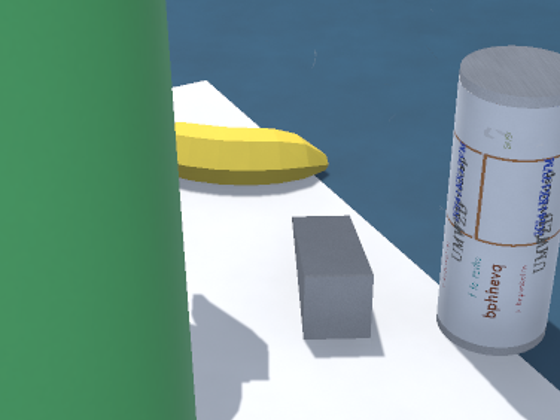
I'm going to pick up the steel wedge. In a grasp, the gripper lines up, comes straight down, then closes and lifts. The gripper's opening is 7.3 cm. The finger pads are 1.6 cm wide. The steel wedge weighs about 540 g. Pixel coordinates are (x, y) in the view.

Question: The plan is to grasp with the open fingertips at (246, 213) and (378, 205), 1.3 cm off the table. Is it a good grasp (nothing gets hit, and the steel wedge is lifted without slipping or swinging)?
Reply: No.
